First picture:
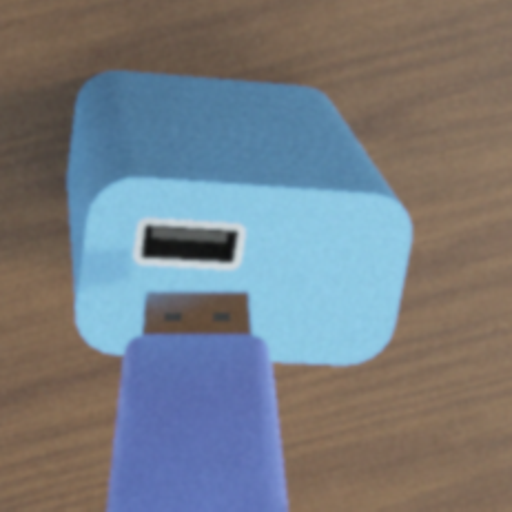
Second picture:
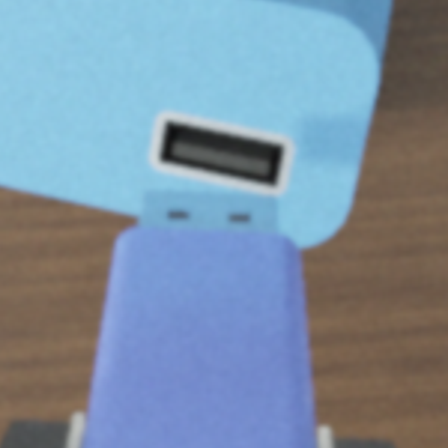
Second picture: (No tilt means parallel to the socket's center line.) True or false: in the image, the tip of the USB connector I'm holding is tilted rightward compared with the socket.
False
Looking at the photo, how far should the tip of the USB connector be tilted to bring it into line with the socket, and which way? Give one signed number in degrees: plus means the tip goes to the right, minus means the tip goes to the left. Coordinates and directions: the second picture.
8°
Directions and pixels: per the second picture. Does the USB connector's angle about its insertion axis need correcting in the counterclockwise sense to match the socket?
No.
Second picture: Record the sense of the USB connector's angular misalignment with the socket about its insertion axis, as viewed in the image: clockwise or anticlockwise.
anticlockwise
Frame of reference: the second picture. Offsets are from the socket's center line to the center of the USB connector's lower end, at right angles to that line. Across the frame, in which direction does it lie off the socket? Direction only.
right
